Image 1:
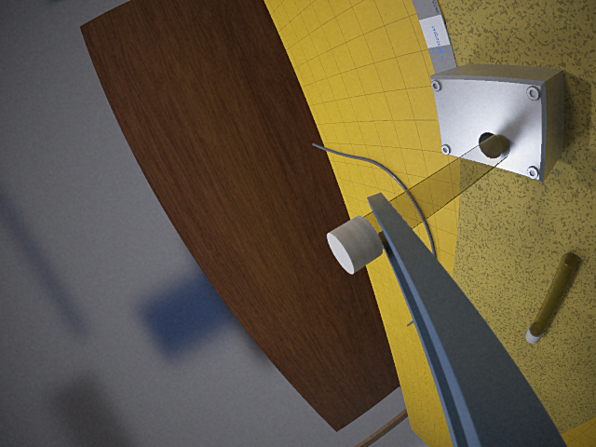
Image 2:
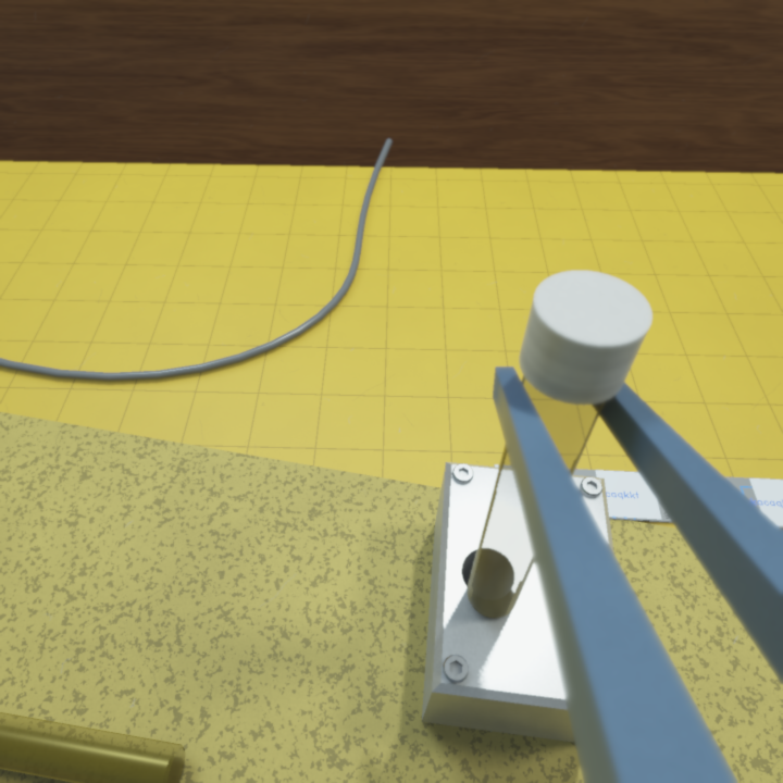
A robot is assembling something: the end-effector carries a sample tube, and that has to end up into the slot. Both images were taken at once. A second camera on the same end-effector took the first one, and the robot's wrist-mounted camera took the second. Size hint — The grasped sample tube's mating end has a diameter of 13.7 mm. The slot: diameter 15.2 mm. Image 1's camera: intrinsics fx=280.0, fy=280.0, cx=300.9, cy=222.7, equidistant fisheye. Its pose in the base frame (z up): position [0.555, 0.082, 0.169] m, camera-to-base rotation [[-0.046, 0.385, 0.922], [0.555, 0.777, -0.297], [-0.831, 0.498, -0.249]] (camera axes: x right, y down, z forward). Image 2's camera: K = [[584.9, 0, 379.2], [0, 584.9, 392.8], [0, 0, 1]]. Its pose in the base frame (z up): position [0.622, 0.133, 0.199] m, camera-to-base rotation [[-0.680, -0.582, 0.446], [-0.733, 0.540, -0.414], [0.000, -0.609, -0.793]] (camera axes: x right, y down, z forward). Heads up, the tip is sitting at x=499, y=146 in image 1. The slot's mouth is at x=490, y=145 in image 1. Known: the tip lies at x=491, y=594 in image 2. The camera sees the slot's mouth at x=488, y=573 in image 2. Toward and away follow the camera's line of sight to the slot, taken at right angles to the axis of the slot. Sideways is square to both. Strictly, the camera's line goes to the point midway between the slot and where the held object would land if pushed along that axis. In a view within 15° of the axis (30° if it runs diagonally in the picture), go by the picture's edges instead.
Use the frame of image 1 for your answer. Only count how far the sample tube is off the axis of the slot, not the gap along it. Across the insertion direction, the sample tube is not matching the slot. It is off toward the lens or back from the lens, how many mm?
Toward the lens, 5 mm.
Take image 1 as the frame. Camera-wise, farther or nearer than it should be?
Nearer
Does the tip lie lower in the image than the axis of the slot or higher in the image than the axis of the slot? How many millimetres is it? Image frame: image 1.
lower, 4 mm
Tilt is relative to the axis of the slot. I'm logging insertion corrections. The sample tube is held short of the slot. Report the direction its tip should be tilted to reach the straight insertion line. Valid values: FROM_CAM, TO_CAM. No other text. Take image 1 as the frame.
FROM_CAM
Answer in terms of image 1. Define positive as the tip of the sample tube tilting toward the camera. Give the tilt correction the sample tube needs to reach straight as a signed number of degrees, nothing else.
-3.3
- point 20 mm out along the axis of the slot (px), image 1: x=472, y=159
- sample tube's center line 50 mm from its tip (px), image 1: x=443, y=186
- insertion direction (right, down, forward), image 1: [0.83, -0.50, 0.25]
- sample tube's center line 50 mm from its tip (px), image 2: x=524, y=499
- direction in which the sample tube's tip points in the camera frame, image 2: [0.00, 0.66, 0.75]
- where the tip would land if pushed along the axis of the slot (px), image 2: x=491, y=595
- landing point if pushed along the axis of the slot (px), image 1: x=500, y=146
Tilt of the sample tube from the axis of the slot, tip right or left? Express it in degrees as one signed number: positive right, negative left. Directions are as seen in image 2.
2.0
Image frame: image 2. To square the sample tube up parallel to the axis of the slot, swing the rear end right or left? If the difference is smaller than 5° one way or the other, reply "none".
none
